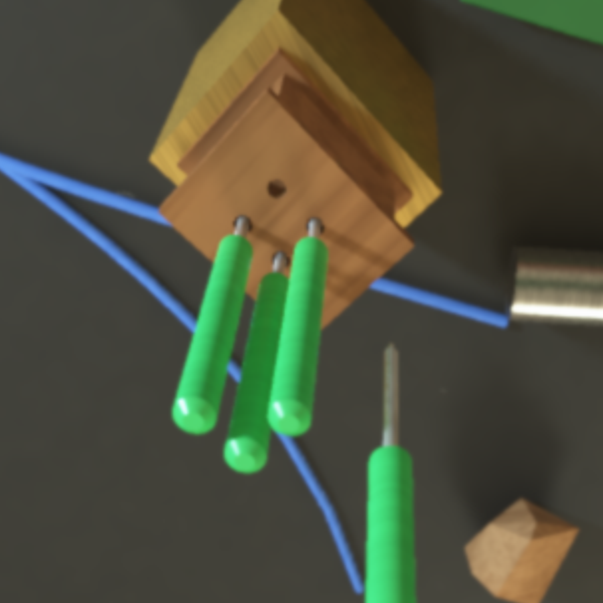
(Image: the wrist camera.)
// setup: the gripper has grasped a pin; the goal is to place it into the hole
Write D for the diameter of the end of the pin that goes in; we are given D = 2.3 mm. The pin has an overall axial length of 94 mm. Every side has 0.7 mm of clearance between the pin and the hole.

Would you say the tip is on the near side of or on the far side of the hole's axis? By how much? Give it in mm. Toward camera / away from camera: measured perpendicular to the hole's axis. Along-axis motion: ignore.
Far side, 10 mm
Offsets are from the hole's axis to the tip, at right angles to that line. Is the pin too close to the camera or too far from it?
Too far
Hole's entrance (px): (277, 189)
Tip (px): (390, 343)
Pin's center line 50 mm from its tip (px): (390, 521)
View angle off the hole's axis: 23°
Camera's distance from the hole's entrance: 21.4 cm
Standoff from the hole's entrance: 36 mm
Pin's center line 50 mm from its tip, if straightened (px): (389, 521)
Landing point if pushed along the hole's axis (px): (391, 254)
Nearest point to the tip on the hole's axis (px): (259, 273)
